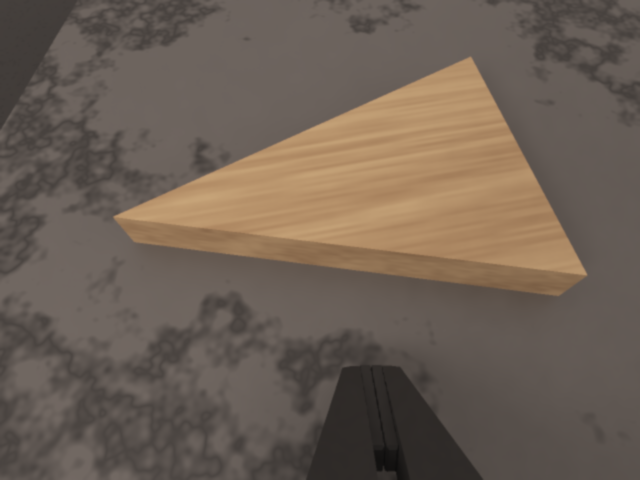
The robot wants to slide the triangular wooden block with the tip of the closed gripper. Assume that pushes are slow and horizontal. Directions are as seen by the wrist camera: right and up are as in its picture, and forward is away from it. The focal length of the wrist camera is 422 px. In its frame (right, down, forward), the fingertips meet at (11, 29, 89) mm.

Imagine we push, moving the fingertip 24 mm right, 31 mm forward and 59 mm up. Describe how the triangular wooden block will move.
It slides, and turns counterclockwise by about 35° (seen from above).

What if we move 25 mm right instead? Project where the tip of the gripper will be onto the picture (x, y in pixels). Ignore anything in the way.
(486, 372)

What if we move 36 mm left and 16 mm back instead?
(173, 404)
